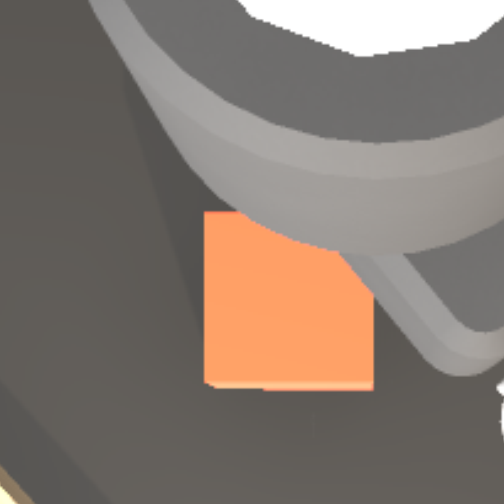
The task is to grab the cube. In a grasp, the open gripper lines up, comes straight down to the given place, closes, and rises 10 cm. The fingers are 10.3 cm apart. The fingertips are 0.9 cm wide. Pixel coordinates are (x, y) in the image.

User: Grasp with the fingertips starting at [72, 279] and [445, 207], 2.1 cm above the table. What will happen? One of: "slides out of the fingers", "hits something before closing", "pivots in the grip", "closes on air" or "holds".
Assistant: holds
